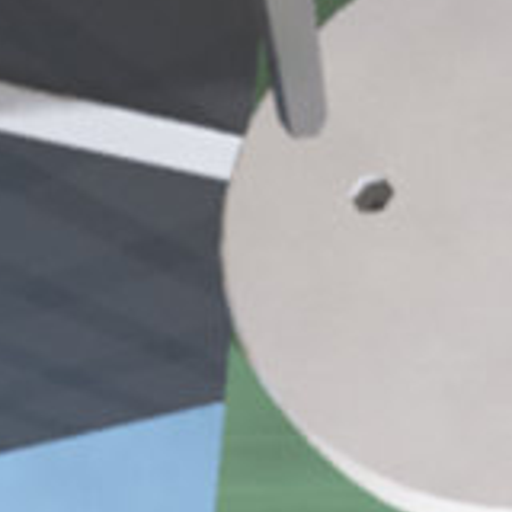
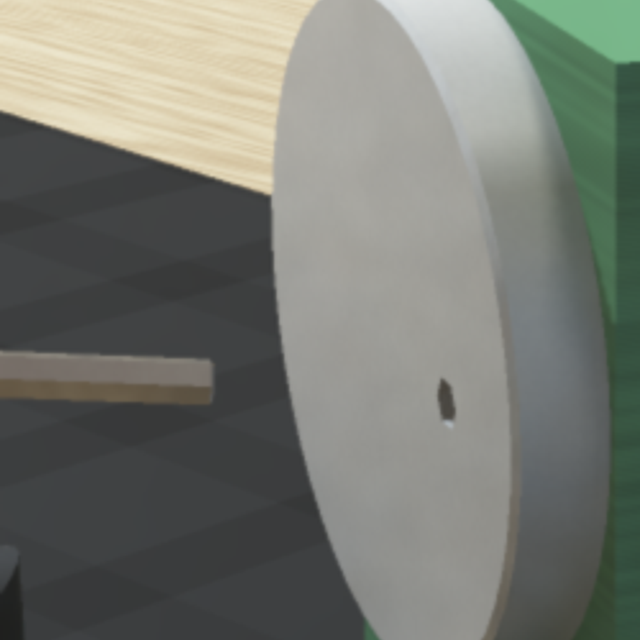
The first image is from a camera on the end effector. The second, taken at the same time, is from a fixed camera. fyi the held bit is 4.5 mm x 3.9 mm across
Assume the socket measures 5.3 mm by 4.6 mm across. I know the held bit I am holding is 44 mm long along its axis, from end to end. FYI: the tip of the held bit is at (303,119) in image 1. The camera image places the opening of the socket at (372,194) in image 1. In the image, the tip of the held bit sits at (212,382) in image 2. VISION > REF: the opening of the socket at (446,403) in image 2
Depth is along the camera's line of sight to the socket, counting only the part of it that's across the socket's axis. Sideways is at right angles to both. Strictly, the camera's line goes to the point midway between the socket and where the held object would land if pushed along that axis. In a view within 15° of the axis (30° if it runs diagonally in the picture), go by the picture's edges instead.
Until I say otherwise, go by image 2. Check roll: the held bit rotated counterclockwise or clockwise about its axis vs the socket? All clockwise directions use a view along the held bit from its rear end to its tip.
Counterclockwise
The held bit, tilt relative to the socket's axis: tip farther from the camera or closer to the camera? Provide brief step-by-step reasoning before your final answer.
If it were straight, the held bit would be seen about 75° from end-on
It's seen about 85° from end-on
Its rear end leans 85 - 75 = 10° farther from the camera, so its tip points closer to the camera
=> Closer
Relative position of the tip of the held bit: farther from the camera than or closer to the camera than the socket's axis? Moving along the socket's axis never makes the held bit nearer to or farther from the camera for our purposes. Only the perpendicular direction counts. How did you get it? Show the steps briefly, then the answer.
Image 2: tip at (212,382), socket at (446,403)
Image 1: tip at (303,119), socket at (372,194)
Let g be the gap along the axis, d the offset away from image 2's camera, and s the offset downward in image 2
s ≈ -4.9 mm
In image 2 it looks 21.0 mm out along the axis: 0.95 g + 0.32 d = 21.0
In image 1 it looks -2.7 mm across the axis (right is positive): 1.0 d + 0.07 s = -2.7
Solving: g = 22.9 mm, d = -2.4 mm
=> Closer
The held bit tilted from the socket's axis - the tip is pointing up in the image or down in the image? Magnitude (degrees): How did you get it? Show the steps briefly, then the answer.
Tip at (212,382)
10 mm back along its center line: (100,378)
If it were straight, that would be at (105,395)
The difference has a component of 18.2 px up in the image
At about 10.81 px/mm, that's 18.2 / 10.81 = 1.7 mm
Its rear end leans asin(1.7 / 10) = 10° that way, so its tip points down in the image
=> 10° down
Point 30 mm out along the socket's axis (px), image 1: (289,21)
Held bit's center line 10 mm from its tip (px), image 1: (293,61)
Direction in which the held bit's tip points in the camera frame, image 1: [0.00, 0.27, 0.96]
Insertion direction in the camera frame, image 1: [0.22, 0.36, 0.91]
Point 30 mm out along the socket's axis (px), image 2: (139,444)
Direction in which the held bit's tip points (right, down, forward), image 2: [0.93, 0.02, 0.36]
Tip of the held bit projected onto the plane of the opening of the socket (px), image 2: (447,352)
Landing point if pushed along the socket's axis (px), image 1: (365,238)
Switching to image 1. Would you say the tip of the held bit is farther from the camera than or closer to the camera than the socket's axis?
Closer
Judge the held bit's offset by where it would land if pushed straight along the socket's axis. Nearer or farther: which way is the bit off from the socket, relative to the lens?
Nearer
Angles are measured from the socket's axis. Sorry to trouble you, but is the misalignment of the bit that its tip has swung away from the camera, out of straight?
Yes
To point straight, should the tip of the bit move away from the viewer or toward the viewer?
toward
